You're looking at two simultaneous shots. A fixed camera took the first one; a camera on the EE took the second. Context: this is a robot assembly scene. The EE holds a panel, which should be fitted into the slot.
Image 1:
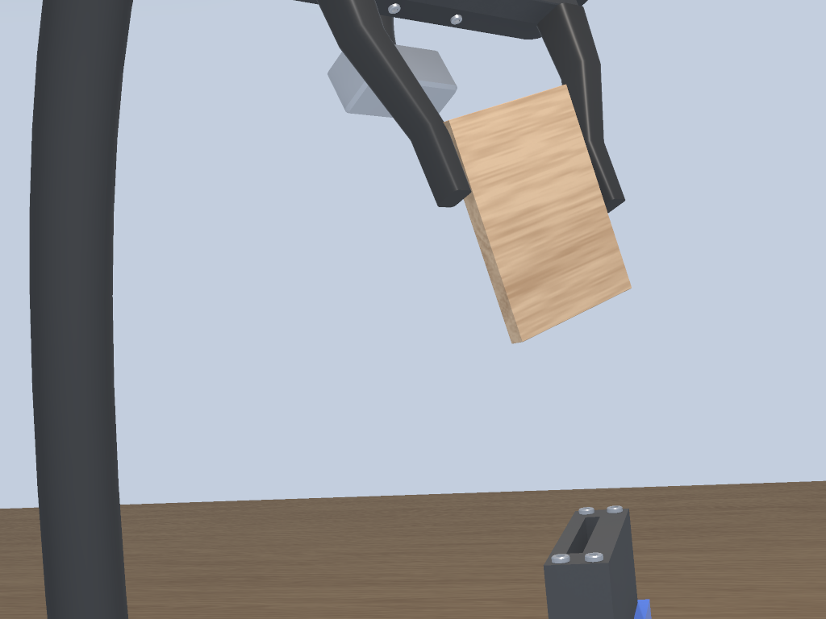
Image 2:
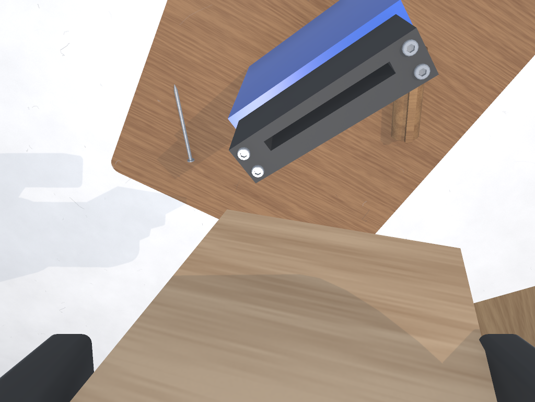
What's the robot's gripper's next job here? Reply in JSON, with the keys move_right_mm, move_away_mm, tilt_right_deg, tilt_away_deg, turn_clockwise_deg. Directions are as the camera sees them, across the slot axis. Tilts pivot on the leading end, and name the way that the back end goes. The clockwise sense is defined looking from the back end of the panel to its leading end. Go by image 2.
{"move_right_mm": 3.7, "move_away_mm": -6.8, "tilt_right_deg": 12, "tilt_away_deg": 8, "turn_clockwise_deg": -36}
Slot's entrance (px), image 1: [584, 533]
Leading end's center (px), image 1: [574, 315]
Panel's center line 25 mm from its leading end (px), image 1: [554, 253]
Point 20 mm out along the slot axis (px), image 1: [579, 482]
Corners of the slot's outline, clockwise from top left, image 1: [585, 517], [600, 516], [582, 552], [566, 553]
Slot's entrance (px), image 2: [325, 109]
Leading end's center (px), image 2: [334, 235]
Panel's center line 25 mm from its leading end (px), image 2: [319, 290]
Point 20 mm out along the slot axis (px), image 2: [328, 125]
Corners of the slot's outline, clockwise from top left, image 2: [263, 141], [389, 61], [395, 73], [270, 150]
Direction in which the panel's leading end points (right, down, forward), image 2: [0.29, -0.44, 0.85]
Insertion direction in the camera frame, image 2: [0.06, -0.54, 0.84]
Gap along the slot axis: 85.6 mm
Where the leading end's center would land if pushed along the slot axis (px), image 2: [320, 124]
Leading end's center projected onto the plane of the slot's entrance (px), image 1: [595, 536]
